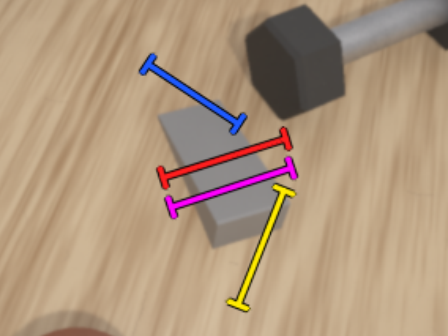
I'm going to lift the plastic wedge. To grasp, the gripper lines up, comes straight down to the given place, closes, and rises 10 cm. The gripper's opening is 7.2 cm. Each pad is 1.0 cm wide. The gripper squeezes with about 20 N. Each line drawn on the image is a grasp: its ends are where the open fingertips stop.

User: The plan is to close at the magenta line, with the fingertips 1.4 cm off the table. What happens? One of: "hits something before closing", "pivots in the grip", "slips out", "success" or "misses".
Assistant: success
